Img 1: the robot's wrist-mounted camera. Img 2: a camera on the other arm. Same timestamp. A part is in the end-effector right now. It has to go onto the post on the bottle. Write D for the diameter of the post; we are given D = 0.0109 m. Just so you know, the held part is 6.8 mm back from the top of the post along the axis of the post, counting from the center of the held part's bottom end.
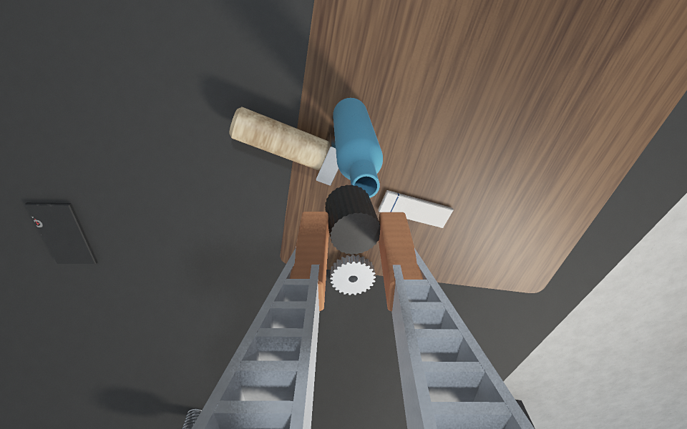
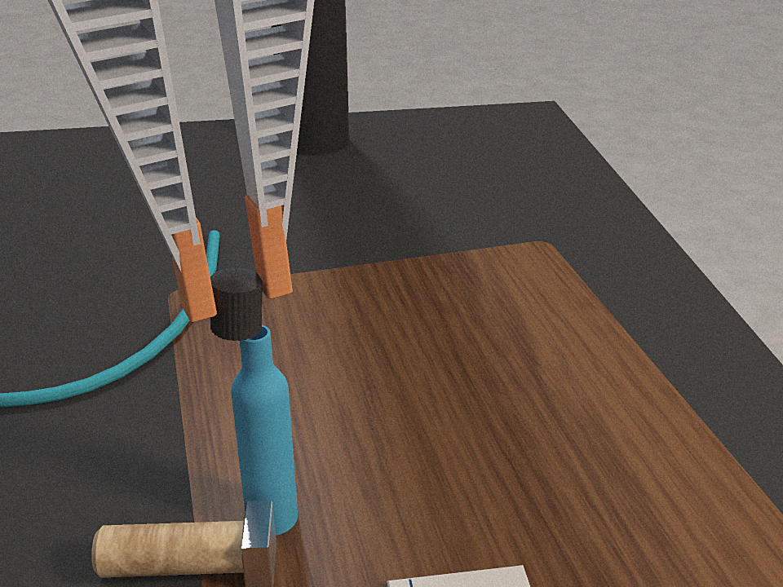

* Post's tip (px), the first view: (365, 186)
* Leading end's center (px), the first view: (347, 204)
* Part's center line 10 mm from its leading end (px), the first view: (352, 220)
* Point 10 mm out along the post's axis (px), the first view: (368, 200)
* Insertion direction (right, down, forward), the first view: [-0.05, -0.55, 0.83]
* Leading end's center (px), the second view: (236, 326)
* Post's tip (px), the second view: (254, 332)
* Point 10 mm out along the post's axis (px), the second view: (252, 308)
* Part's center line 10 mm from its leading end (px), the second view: (236, 301)
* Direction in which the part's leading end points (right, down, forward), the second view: [-0.08, 0.86, 0.50]
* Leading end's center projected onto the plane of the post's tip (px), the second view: (237, 343)
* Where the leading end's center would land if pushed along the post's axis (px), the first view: (346, 195)
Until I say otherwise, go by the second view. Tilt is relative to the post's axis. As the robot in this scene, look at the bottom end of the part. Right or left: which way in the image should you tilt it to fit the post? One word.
right
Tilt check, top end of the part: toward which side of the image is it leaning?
Right
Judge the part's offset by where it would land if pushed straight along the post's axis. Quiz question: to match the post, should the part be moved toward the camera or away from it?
Away from it
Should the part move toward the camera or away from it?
away
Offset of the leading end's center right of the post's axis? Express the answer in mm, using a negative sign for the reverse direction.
-6.0
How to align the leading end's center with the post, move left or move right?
Right
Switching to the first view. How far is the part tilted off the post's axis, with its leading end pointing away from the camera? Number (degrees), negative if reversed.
-1
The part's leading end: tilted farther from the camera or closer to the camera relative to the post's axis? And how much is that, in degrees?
1° closer
